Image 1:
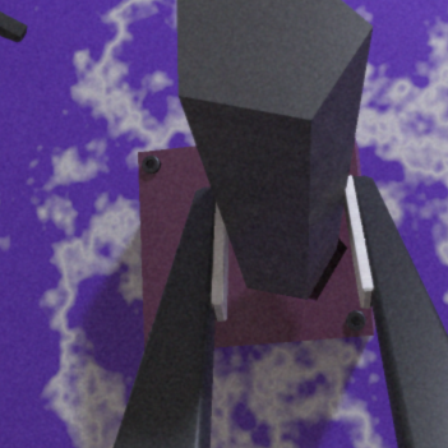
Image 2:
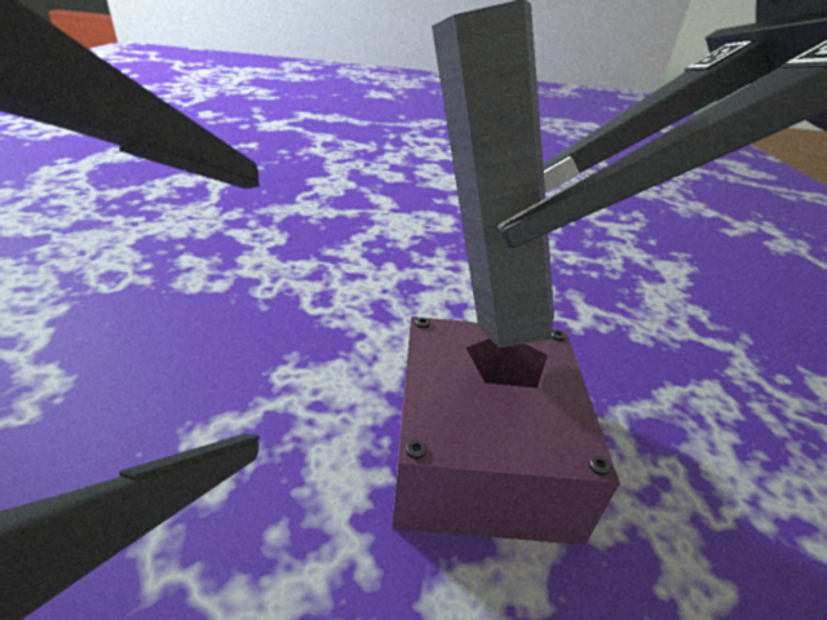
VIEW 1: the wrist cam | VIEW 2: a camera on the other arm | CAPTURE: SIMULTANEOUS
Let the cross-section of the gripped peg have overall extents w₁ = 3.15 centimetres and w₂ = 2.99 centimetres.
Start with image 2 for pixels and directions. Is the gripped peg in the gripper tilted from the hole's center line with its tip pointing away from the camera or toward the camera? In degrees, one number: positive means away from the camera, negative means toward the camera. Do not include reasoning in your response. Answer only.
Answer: -5
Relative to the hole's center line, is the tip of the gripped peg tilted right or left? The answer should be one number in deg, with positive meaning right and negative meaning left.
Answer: 18
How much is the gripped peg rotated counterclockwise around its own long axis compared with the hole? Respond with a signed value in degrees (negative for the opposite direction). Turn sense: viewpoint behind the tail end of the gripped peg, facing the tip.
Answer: 3
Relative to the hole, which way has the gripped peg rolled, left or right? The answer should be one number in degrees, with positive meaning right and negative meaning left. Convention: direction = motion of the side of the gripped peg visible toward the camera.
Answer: 3
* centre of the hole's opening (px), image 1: x=294, y=252
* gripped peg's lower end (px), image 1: x=286, y=253
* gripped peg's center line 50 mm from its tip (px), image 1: x=280, y=191
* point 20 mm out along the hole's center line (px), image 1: x=284, y=252
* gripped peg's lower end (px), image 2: x=518, y=326
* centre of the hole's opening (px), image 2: x=508, y=360
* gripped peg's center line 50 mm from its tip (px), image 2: x=504, y=204
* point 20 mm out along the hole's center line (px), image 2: x=518, y=322
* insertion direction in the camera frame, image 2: [-0.08, 0.81, 0.58]
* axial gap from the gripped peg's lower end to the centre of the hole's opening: 18 mm
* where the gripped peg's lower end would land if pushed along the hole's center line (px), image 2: x=509, y=360
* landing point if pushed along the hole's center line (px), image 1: x=295, y=254
